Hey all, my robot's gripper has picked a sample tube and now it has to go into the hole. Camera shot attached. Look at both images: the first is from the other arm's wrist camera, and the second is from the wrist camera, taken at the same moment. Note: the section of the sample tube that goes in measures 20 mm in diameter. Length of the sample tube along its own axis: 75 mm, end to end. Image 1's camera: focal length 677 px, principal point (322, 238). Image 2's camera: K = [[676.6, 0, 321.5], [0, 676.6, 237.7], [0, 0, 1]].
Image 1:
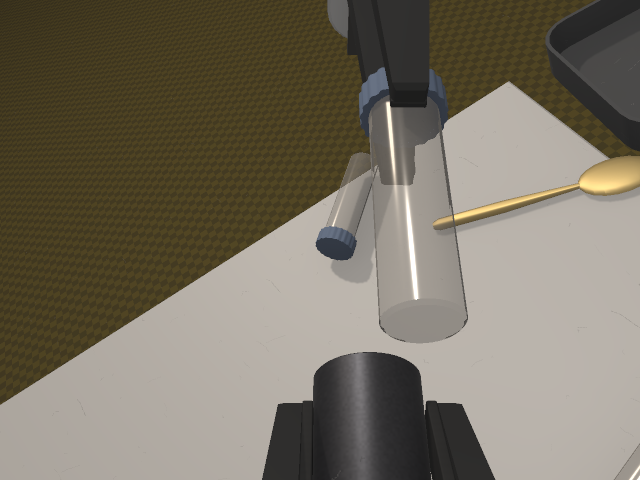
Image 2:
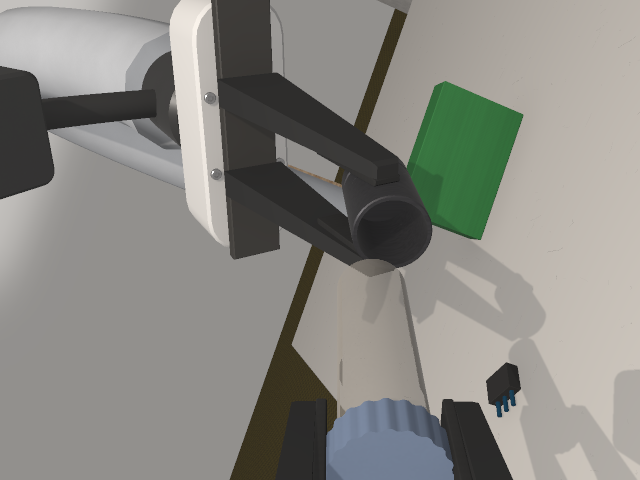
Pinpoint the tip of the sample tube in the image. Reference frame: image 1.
(423, 325)
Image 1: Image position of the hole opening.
(366, 378)
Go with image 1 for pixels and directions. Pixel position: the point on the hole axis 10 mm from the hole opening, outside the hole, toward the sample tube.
(365, 339)
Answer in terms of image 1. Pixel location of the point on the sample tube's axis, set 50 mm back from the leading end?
(407, 160)
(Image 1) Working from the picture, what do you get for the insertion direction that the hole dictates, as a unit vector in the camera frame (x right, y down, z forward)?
[0.00, 0.77, -0.64]
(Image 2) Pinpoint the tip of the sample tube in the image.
(371, 287)
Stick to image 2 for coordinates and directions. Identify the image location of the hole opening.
(392, 233)
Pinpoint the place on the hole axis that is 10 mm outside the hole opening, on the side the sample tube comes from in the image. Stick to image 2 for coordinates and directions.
(397, 248)
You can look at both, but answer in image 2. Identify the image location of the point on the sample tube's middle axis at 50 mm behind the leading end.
(381, 397)
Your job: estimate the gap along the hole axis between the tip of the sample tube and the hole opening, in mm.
9.5 mm
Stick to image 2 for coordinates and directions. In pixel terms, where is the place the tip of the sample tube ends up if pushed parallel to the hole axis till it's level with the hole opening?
(367, 272)
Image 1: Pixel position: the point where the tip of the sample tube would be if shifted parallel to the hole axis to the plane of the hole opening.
(427, 362)
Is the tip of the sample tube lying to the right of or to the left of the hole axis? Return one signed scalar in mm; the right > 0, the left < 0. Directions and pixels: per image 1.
13.6
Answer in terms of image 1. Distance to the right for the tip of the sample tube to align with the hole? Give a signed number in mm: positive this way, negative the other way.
-13.6
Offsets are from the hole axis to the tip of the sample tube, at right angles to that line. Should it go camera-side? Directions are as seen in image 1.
No.
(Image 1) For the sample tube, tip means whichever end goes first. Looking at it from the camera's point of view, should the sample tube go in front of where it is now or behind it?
behind
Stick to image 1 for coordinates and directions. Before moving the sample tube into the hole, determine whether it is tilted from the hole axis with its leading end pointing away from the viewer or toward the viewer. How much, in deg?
away, 4°
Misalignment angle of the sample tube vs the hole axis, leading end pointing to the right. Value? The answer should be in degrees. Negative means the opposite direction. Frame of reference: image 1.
-1
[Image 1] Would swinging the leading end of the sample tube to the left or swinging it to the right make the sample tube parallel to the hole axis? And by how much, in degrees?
right, 1°
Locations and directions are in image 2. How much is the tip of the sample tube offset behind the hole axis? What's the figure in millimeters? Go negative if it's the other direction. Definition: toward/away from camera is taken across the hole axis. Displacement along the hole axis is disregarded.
10.5
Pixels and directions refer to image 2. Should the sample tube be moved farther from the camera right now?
No
